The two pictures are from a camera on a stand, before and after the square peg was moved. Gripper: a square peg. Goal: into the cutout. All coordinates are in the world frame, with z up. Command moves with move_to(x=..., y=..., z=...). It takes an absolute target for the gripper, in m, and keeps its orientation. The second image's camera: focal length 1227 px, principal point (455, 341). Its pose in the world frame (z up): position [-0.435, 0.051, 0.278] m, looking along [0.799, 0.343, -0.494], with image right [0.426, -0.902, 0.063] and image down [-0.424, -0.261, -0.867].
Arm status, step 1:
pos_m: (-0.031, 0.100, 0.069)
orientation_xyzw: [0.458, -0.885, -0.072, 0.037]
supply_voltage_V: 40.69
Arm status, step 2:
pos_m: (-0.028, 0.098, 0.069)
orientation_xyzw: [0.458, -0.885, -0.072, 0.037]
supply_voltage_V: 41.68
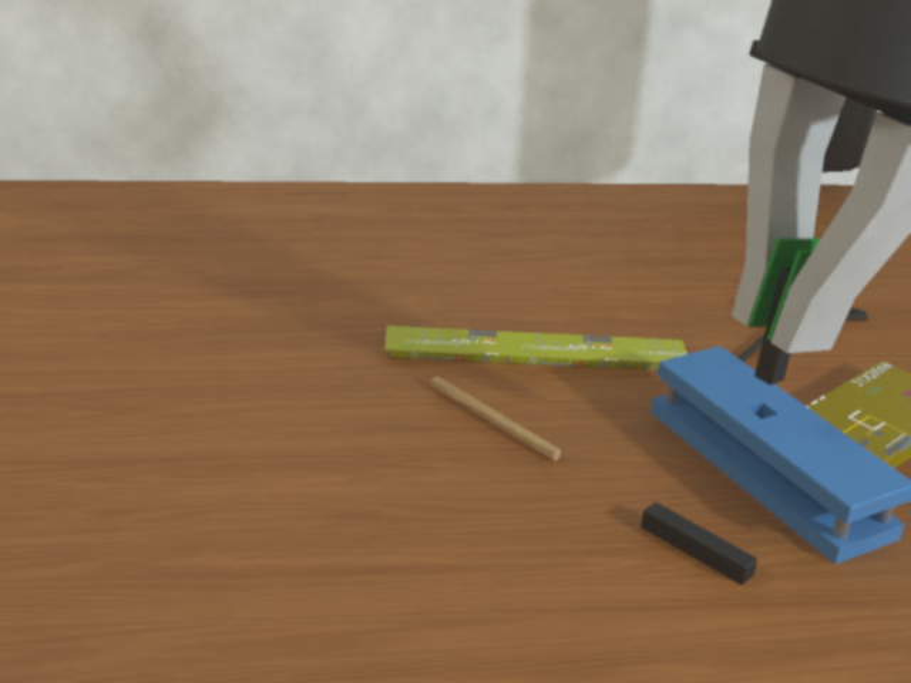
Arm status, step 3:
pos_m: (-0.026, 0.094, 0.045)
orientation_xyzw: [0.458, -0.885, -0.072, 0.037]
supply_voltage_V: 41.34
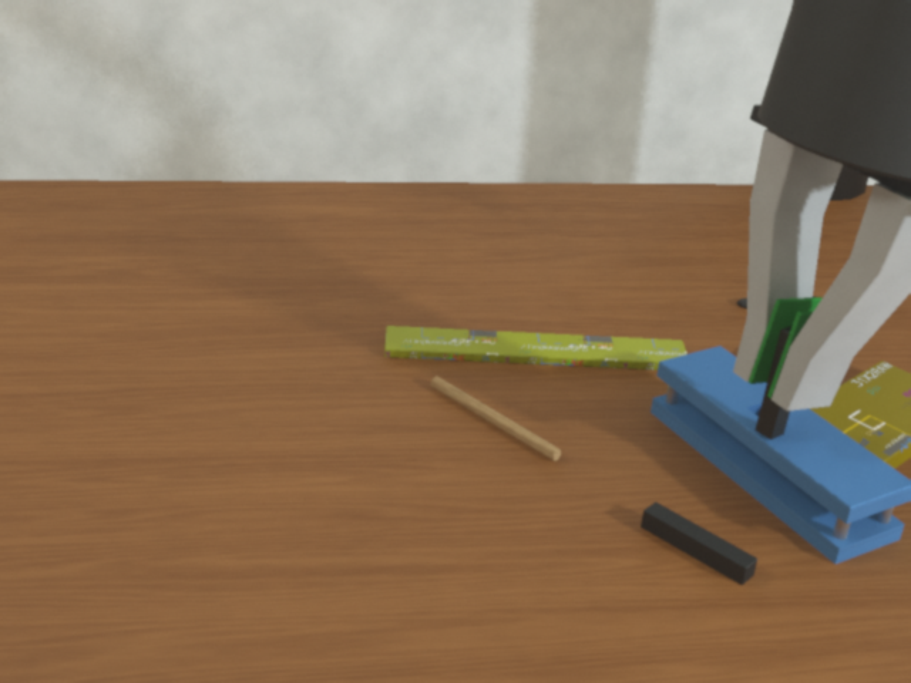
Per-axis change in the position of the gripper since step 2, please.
(0.002, -0.004, -0.024)
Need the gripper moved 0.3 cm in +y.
move_to(x=-0.026, y=0.097, z=0.045)
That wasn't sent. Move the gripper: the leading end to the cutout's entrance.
move_to(x=-0.011, y=0.100, z=0.045)
